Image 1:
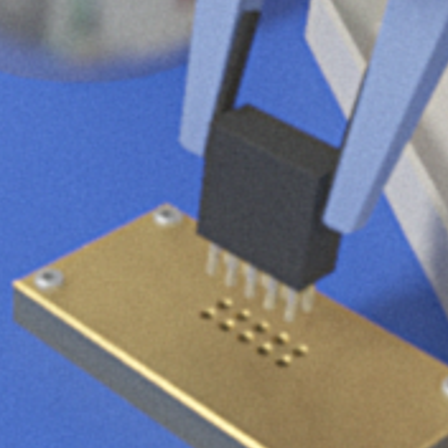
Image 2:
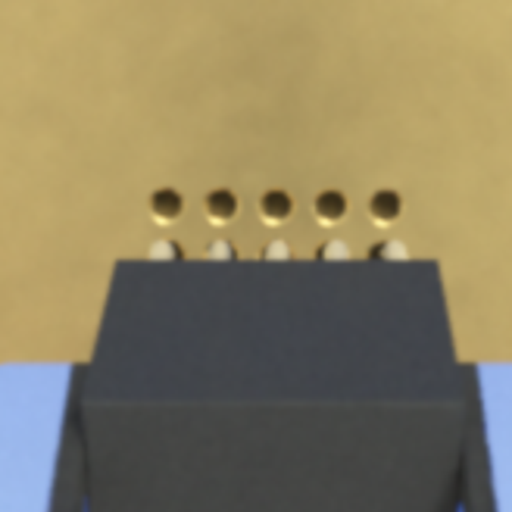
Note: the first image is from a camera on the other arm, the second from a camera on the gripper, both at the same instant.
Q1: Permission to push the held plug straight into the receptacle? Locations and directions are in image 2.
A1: Yes. It's lined up and straight, so push it straight in.

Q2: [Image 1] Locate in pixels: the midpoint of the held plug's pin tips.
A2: (258, 289)

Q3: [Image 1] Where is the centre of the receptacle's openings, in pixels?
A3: (252, 332)

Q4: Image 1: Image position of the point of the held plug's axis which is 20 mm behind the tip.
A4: (270, 208)

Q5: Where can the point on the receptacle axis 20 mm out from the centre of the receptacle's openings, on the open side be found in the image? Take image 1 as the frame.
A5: (264, 254)

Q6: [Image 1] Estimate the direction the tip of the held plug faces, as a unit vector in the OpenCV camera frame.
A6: [0.02, 0.79, 0.62]

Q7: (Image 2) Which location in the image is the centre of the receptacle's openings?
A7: (276, 232)

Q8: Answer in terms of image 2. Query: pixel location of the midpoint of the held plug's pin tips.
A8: (278, 278)

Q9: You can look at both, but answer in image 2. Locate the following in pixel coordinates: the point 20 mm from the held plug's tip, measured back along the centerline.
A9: (275, 376)

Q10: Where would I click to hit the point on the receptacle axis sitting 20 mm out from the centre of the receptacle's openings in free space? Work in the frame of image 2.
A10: (273, 317)

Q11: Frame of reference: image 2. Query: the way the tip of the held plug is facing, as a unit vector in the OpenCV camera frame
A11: [0.01, -0.48, 0.87]

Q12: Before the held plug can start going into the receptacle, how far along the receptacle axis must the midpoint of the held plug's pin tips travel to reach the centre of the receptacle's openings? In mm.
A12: 10.9 mm

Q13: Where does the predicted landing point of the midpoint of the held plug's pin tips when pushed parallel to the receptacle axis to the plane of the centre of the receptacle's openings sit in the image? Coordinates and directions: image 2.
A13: (279, 234)

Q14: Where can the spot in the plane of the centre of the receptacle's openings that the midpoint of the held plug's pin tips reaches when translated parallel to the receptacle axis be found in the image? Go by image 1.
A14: (252, 331)
